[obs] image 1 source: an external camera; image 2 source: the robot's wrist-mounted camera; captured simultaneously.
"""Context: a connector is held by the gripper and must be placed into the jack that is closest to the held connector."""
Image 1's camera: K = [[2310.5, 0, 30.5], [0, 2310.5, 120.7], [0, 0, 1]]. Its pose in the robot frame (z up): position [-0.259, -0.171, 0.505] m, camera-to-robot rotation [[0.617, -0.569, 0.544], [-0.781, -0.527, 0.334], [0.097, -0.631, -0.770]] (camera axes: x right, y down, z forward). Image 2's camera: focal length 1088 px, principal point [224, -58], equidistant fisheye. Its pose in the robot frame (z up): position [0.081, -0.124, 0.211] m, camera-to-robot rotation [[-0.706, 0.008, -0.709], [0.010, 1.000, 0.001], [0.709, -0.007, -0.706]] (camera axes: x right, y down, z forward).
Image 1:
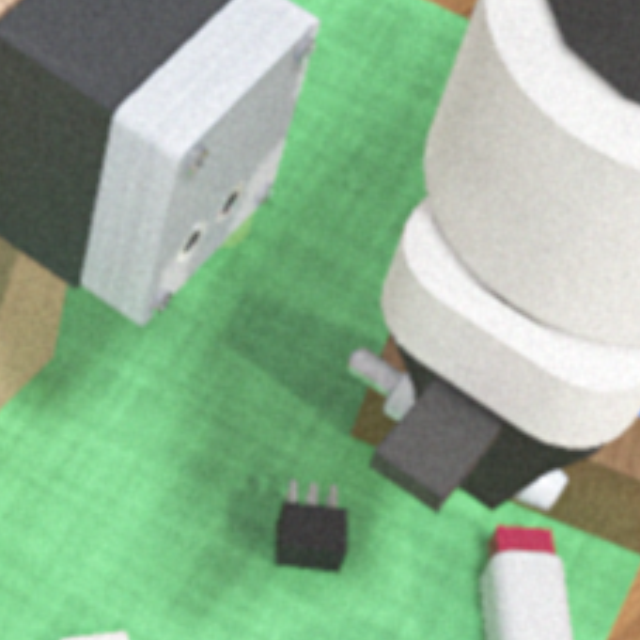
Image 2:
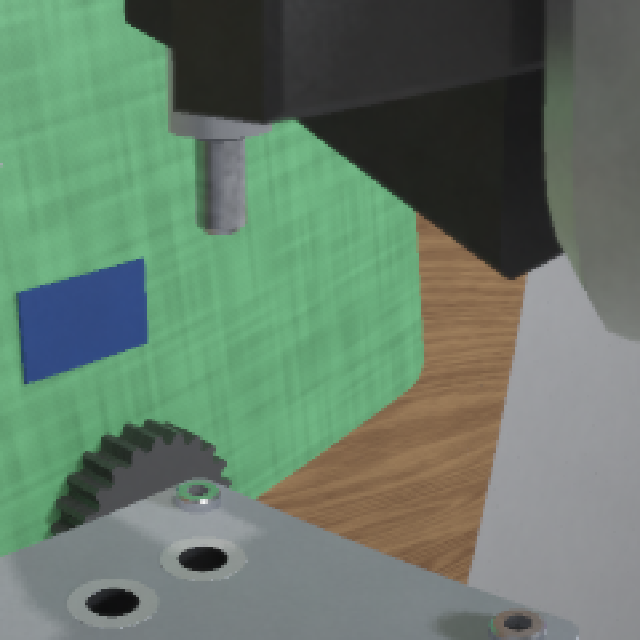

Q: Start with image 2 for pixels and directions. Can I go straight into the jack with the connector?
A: Not yet. Move the connector 3 mm left. Then slide it straight in.

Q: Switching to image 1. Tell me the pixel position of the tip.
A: [353, 356]

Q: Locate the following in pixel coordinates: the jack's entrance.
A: [191, 241]

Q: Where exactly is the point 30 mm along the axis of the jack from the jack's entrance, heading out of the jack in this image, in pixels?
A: [312, 323]

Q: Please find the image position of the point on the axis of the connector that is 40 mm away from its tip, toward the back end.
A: [526, 473]

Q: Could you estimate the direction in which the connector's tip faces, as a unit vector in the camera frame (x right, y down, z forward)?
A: [-0.78, -0.53, 0.33]

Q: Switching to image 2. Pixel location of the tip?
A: [220, 230]

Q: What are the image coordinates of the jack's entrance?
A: [203, 558]

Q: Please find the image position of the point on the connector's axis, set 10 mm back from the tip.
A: [219, 138]

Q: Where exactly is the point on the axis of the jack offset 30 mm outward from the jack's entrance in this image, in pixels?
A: [198, 327]

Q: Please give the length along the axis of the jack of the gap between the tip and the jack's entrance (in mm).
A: 41 mm

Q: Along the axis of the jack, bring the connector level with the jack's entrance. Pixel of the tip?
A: [224, 556]

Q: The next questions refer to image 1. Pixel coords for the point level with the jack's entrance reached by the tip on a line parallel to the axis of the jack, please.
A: [186, 243]
